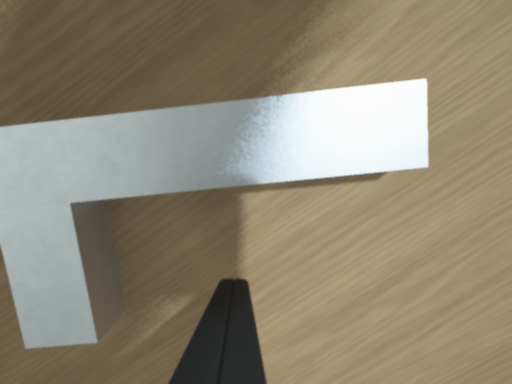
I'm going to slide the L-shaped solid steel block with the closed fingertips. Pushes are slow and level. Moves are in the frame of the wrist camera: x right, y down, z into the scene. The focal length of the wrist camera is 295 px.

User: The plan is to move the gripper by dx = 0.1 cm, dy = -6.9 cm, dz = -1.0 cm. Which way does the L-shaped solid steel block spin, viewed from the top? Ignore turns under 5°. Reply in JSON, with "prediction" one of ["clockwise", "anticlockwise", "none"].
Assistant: {"prediction": "anticlockwise"}
